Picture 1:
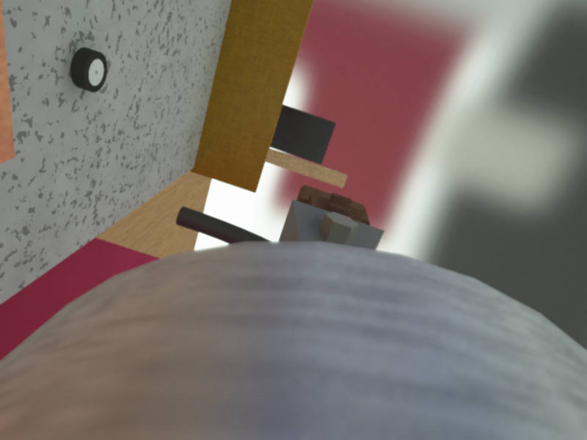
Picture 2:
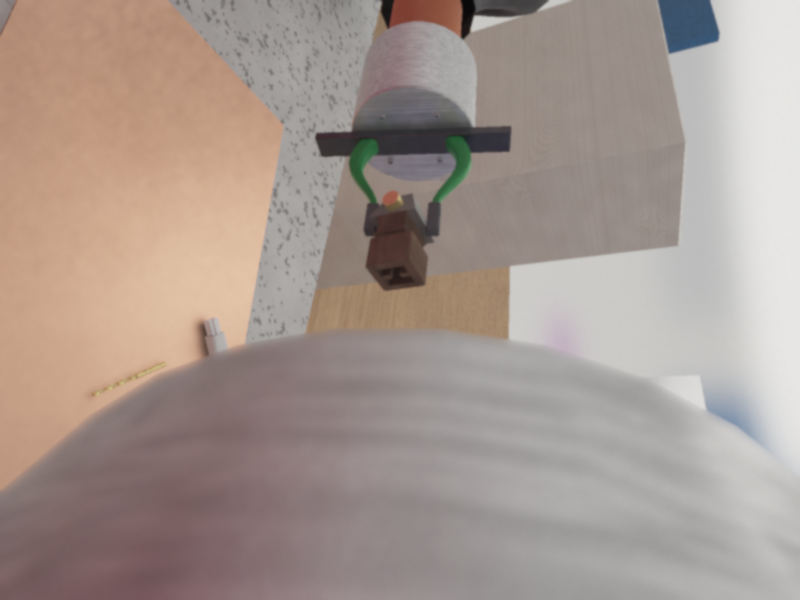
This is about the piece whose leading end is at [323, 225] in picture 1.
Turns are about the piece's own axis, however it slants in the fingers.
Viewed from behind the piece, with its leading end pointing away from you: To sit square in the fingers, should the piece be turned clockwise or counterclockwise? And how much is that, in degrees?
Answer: Counterclockwise, 16 deg
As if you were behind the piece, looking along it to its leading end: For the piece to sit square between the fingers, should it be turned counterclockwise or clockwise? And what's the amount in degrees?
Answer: Counterclockwise, 16 deg
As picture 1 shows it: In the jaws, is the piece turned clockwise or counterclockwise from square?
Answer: Clockwise
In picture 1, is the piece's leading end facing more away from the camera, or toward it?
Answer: Away
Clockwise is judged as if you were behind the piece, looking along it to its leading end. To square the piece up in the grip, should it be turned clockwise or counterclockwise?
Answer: Counterclockwise
